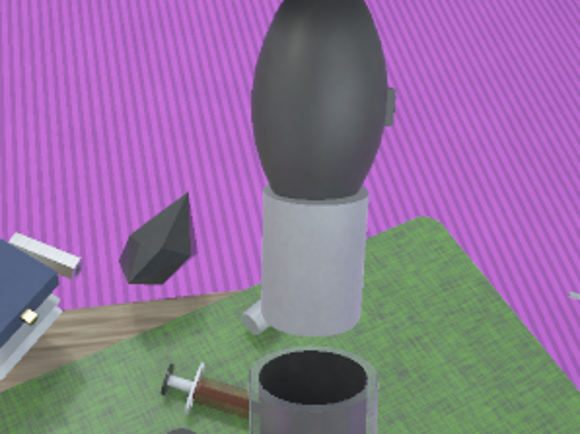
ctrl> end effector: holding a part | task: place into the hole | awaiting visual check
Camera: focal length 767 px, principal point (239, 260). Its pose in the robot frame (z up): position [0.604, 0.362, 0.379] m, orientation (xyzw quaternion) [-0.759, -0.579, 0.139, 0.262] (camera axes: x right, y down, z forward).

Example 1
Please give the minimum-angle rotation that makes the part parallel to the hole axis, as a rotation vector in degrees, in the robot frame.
[2, 0, 1]
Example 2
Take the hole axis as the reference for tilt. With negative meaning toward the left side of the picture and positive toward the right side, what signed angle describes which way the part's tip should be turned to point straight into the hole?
+2°
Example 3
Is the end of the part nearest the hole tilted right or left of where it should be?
left
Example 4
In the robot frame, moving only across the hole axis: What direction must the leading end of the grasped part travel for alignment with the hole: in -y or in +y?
-y
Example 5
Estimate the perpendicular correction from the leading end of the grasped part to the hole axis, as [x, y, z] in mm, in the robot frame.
[2.5, -0.8, 1.8]
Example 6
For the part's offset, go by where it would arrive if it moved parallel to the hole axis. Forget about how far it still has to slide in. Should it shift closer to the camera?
Yes
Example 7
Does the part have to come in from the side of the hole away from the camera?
Yes
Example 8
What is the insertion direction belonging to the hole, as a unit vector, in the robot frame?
[0.57, -0.06, -0.82]
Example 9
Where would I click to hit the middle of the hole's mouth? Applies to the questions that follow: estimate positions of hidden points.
(312, 376)
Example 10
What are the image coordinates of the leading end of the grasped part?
(310, 315)
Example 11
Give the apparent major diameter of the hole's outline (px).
108 px
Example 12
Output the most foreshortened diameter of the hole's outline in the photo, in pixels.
54 px
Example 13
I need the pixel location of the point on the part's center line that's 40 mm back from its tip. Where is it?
(322, 36)
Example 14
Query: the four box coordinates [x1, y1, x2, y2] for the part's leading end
[263, 297, 357, 336]
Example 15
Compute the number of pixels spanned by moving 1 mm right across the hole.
6.7
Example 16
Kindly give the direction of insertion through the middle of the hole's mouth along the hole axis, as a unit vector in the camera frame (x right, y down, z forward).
[0.03, 0.93, 0.36]
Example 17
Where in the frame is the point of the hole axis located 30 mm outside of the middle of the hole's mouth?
(313, 180)
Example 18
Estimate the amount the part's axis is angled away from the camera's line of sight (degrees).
65°
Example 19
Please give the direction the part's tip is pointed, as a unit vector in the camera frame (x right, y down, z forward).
[-0.01, 0.94, 0.35]
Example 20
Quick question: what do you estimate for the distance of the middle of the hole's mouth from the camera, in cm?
11.6 cm
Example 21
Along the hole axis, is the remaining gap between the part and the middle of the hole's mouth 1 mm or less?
No
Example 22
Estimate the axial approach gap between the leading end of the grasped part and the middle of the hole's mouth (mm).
8.4 mm
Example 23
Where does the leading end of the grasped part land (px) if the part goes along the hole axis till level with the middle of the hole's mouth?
(310, 365)
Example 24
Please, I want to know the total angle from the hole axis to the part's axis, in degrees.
2°
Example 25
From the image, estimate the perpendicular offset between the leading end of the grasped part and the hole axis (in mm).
3.1 mm
